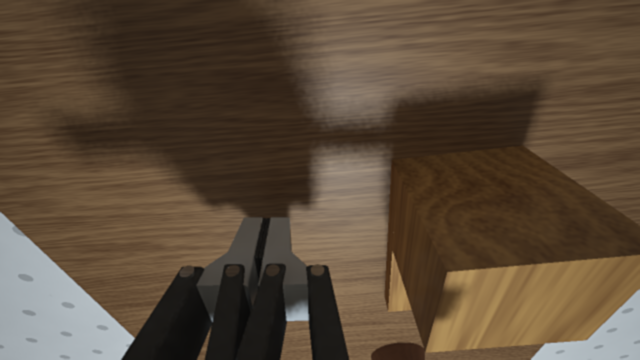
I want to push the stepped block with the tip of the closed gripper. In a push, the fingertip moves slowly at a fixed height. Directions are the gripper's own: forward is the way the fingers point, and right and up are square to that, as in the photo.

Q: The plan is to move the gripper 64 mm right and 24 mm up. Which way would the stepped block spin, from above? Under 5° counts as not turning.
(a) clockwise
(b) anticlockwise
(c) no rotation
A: a

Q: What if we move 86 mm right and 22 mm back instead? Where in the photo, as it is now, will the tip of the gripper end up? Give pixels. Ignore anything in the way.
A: [476, 275]

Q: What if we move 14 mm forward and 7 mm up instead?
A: [271, 205]

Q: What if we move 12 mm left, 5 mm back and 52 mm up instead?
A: [214, 137]

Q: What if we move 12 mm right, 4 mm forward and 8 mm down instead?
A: [295, 241]
